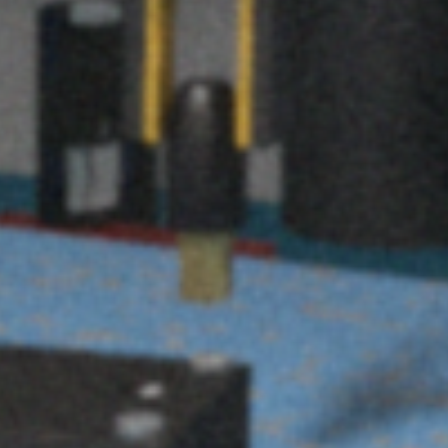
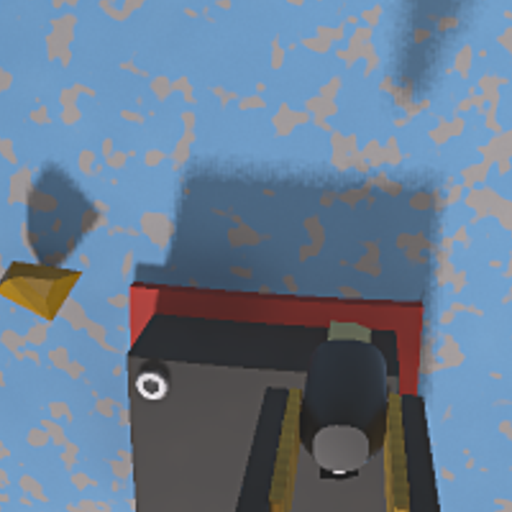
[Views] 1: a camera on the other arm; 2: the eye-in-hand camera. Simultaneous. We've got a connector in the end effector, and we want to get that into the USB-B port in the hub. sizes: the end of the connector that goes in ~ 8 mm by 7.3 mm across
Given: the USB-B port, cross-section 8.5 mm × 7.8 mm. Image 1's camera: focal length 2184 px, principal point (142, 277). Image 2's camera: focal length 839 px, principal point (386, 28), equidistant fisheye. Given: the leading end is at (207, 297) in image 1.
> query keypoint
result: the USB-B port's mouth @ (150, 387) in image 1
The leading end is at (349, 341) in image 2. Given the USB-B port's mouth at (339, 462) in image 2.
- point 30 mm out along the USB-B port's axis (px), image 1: (153, 189)
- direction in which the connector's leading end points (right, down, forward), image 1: [0.02, 0.97, 0.25]
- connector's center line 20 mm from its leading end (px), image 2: (345, 396)
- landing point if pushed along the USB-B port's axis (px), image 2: (350, 325)
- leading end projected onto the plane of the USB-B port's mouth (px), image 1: (206, 343)

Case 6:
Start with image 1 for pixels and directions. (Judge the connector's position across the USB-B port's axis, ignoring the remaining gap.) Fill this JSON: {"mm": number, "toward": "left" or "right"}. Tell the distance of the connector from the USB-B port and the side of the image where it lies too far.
{"mm": 8.8, "toward": "right"}

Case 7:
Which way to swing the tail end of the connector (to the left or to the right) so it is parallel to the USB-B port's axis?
right

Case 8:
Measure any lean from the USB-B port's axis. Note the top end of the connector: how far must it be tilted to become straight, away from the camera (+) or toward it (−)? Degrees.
3°

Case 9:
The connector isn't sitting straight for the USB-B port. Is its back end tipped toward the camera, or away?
Toward

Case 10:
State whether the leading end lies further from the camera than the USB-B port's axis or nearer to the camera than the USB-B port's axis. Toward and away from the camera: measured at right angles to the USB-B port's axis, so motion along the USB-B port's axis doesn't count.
further

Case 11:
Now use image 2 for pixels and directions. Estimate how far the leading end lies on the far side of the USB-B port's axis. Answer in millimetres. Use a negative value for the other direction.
-31.2

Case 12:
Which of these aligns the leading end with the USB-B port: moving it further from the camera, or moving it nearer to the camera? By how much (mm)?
31.2 mm further
